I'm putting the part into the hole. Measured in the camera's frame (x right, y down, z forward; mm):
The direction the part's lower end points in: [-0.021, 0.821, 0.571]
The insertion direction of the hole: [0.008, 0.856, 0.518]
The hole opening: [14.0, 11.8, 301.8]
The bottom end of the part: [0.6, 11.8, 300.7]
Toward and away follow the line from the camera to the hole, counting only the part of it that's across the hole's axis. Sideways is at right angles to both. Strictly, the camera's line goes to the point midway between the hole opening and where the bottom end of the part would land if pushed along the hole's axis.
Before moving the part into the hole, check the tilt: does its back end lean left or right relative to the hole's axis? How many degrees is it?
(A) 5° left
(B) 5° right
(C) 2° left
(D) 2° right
D

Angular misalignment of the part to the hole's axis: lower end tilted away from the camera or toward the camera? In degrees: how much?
away, 4°

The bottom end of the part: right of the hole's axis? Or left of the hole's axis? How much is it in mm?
left, 13.3 mm

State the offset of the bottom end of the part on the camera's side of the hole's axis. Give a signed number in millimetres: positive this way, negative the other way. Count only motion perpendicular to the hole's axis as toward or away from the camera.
1.3
